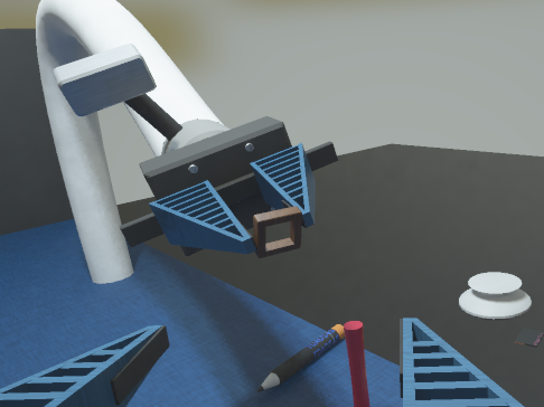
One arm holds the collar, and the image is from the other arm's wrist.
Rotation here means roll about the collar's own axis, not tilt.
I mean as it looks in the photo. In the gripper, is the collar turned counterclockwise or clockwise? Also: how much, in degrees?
14° clockwise

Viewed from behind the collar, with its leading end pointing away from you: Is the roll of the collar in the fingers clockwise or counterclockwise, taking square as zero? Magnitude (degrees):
14° counterclockwise

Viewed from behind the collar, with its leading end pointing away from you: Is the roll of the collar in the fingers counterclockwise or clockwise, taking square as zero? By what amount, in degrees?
14° counterclockwise
